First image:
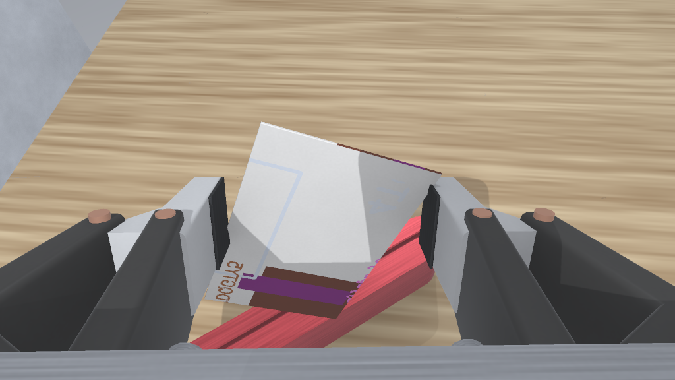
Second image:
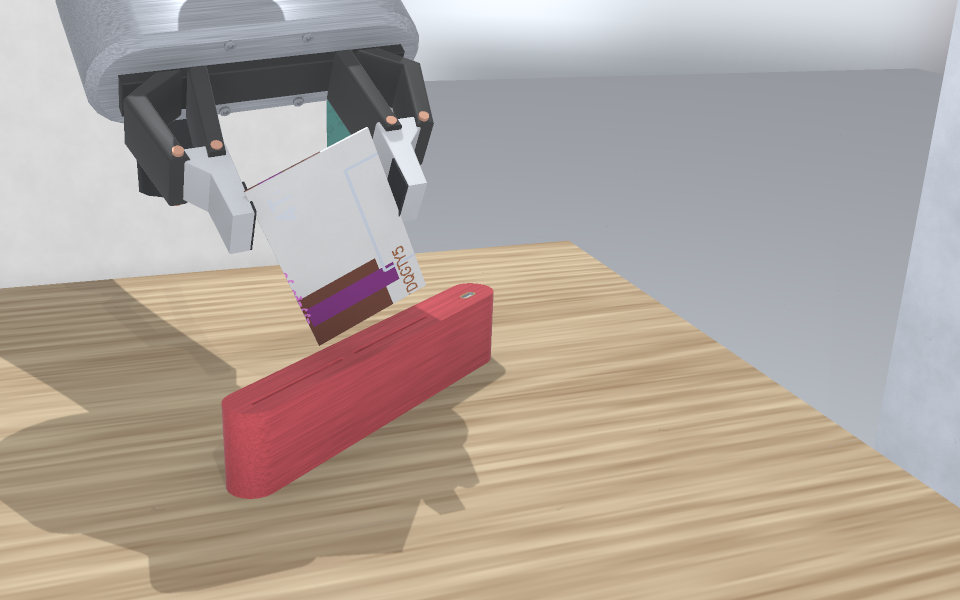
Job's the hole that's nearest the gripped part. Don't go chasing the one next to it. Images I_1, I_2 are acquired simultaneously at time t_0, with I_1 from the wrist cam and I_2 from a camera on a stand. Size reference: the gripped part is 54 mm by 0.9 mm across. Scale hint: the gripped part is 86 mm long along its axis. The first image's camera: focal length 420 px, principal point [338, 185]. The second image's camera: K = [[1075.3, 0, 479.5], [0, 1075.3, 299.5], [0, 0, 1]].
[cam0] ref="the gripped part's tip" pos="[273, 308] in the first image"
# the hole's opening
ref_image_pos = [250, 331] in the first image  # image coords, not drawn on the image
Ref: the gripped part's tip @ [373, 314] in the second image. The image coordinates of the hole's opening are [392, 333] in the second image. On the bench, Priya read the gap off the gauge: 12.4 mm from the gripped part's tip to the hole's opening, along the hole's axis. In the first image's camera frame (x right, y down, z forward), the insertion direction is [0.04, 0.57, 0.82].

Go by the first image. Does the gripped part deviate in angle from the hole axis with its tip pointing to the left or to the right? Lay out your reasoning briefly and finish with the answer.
Tip at [273, 308]
50 mm back along its center line: [314, 231]
If it were straight, that would be at [245, 255]
The difference has a component of 63.6 px to the right
At about 3.15 px/mm, that's 63.6 / 3.15 = 20.2 mm
Its top leans asin(20.2 / 50) = 24° that way, so its tip points to the left
=> left

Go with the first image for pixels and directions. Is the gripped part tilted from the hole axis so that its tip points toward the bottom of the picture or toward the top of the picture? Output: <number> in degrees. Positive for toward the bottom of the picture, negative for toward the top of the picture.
12

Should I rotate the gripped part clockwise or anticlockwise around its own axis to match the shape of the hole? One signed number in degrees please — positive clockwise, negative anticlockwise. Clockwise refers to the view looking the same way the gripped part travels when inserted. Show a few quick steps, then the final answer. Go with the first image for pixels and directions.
Across its tip, its midline runs from [208, 298] to [332, 317]
Matched to the hole, that would run from [211, 330] to [324, 290]
So it's rolled about 30° clockwise
=> -30

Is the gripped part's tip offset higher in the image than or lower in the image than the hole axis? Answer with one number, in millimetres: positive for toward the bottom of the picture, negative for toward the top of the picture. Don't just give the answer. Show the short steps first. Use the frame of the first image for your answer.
Tip at [273, 308], hole at [250, 331]
Gap along the axis ≈ 12.4 mm
Pushed straight in, it lands at [278, 318]
Its miss has a component of 12.6 px toward the top of the picture
Scale that way ≈ 2.4 px/mm
Offset = 12.6 / 2.4 = 5.2 mm
=> -5.2

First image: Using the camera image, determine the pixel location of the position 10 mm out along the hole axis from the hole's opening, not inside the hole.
[244, 324]

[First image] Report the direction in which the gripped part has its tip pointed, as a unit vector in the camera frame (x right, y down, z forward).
[-0.37, 0.69, 0.62]

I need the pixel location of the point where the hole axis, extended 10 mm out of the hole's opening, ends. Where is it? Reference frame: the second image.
[392, 312]

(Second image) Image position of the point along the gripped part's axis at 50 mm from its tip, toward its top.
[336, 229]

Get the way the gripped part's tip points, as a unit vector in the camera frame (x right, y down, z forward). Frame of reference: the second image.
[0.23, 0.71, 0.67]

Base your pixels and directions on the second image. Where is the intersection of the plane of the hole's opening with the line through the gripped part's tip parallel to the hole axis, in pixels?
[373, 341]
